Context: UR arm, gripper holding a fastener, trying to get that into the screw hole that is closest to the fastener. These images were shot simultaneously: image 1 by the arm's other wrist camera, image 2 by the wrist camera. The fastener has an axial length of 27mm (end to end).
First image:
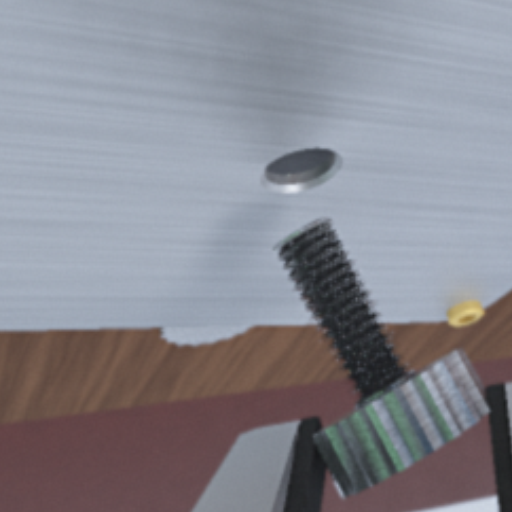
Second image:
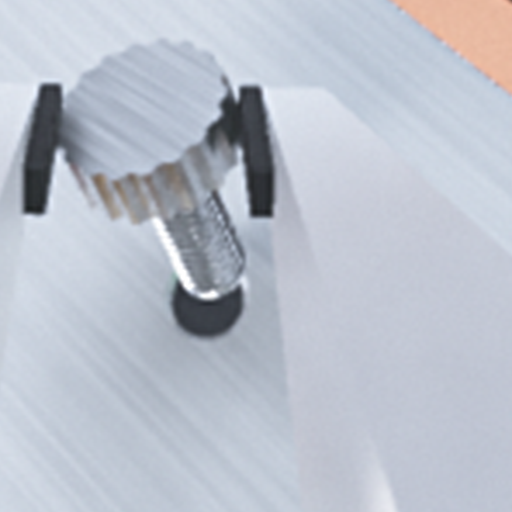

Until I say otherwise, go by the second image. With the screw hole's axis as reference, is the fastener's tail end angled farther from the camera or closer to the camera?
farther
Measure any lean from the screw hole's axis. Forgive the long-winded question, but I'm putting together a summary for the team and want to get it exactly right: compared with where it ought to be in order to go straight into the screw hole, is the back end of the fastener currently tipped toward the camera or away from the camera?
Away
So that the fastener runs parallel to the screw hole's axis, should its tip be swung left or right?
left
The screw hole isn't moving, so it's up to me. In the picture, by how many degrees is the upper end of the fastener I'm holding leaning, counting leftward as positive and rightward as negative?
6°
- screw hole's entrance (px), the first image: [301, 171]
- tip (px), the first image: [301, 232]
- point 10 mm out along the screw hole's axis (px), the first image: [321, 246]
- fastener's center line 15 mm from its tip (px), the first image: [364, 350]
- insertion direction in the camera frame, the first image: [-0.26, -0.80, 0.54]
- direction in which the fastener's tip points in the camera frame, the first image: [-0.49, -0.84, 0.24]
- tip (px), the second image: [215, 269]
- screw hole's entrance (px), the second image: [206, 297]
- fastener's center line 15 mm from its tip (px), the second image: [175, 182]
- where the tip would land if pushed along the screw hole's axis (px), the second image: [222, 292]
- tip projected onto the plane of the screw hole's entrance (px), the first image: [288, 178]
